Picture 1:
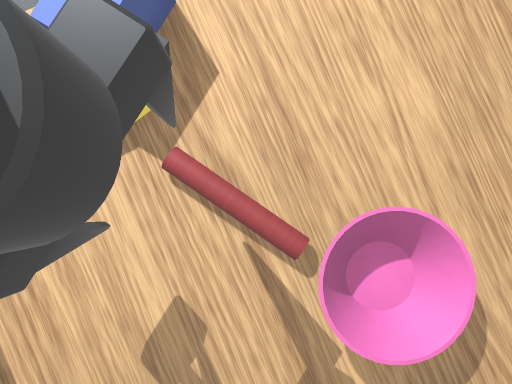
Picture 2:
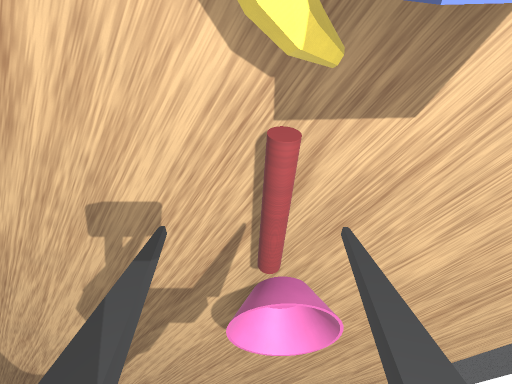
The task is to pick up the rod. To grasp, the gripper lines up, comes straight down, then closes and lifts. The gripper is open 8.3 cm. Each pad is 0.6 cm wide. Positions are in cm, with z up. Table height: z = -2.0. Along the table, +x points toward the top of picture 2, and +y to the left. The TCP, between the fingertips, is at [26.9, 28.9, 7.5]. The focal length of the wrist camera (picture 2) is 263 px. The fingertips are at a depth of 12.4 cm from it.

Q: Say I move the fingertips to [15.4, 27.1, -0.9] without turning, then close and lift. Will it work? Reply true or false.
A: true
